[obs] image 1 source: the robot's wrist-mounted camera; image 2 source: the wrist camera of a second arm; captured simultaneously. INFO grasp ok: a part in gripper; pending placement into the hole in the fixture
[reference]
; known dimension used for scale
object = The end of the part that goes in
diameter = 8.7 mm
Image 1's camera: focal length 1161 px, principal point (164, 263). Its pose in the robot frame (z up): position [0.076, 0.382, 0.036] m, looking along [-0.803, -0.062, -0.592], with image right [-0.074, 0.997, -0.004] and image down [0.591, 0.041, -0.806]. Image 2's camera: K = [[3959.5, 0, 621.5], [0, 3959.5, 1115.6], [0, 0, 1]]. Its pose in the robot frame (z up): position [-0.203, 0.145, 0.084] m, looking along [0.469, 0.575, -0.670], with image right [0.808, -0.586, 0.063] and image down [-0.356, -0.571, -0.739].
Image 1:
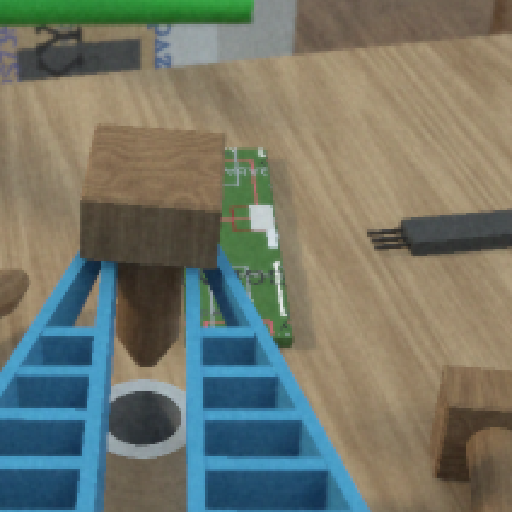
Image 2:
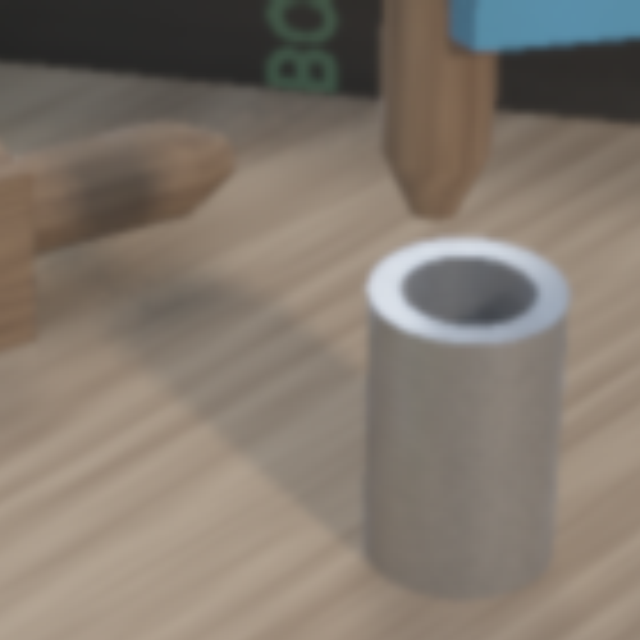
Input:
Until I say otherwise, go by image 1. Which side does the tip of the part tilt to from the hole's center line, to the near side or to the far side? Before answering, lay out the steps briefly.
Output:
Tip at (146, 358)
30 mm back along its center line: (155, 181)
If it were straight, that would be at (142, 175)
The difference has a component of 6.5 px to the near side
At about 4.32 px/mm, that's 6.5 / 4.32 = 1.5 mm
Its back end leans asin(1.5 / 30) = 3° that way, so its tip points to the far side
Answer: far side
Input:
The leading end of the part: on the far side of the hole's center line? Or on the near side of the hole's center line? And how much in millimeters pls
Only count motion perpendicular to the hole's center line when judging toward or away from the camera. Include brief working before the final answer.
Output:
Image 1: tip at (146, 358), hole at (142, 417)
Image 2: tip at (433, 210), hole at (469, 290)
Let g be the gap along the axis, d the offset away from image 1's camera, and s the offset to the right in image 1
s ≈ 0.6 mm
In image 1 it looks 8.2 mm out along the axis: 0.72 g + 0.69 d = 8.2
In image 2 it looks 5.9 mm out along the axis: 0.86 g - 0.34 d + 0.38 s = 5.9
Solving: g = 8.0 mm, d = 3.5 mm
Answer: far side, 3.5 mm
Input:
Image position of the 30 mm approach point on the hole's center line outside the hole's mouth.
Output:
(139, 243)
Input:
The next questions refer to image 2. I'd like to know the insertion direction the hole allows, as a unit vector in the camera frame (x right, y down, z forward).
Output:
[-0.06, 0.74, 0.67]
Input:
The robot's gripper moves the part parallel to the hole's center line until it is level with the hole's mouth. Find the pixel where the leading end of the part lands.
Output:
(430, 300)
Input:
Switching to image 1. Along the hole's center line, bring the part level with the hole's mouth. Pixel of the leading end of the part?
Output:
(146, 400)
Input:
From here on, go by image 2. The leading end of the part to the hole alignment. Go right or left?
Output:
right
